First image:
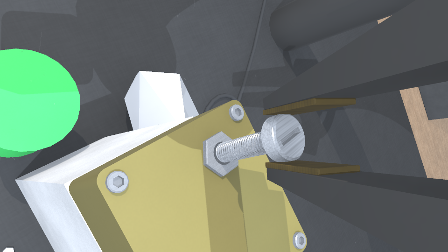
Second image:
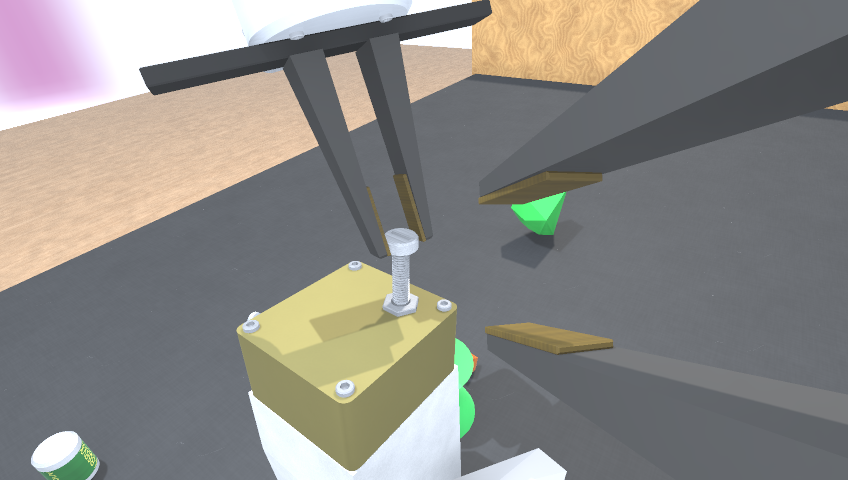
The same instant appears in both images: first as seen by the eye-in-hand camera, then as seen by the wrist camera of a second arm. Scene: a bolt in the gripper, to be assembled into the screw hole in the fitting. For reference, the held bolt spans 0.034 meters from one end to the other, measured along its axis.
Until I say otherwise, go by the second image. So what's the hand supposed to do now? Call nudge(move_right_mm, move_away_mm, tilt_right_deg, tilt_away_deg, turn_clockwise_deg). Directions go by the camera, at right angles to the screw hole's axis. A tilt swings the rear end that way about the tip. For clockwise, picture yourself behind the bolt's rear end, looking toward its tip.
nudge(0.0, -0.2, -1, 2, 0)
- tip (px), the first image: (223, 152)
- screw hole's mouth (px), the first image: (223, 153)
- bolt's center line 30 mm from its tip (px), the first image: (280, 138)
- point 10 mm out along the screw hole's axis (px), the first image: (239, 149)
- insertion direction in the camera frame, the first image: [-0.59, 0.21, 0.78]
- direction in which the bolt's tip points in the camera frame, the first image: [-0.62, 0.22, 0.76]
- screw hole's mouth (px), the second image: (400, 300)
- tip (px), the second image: (400, 299)
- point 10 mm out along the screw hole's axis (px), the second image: (400, 282)
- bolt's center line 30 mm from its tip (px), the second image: (400, 244)
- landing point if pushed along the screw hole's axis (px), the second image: (400, 300)
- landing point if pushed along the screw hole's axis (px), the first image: (222, 152)
